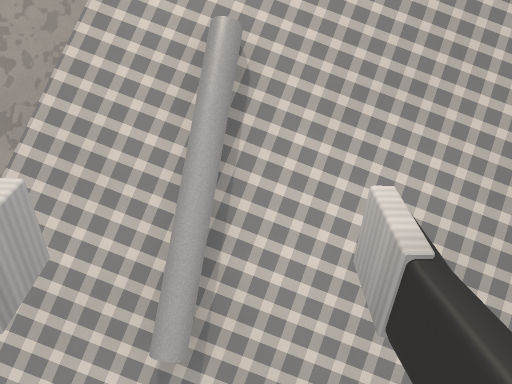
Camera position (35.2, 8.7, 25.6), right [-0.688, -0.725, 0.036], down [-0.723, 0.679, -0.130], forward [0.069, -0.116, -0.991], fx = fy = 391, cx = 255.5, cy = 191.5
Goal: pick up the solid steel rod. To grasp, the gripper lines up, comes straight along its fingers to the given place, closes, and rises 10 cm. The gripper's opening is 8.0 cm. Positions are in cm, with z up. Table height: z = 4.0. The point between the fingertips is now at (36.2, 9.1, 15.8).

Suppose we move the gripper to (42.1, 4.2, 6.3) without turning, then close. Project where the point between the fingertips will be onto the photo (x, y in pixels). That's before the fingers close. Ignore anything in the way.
(212, 84)

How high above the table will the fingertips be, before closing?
2.3 cm

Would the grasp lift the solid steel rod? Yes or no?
No

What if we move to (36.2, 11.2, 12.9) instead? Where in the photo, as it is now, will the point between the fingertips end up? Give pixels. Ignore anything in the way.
(161, 274)

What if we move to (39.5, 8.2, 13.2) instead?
(160, 134)

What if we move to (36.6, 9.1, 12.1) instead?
(204, 220)

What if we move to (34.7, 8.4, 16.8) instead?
(264, 251)

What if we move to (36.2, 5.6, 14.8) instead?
(294, 142)

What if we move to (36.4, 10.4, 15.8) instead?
(157, 255)

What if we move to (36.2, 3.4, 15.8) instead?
(359, 77)

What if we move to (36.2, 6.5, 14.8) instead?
(272, 163)
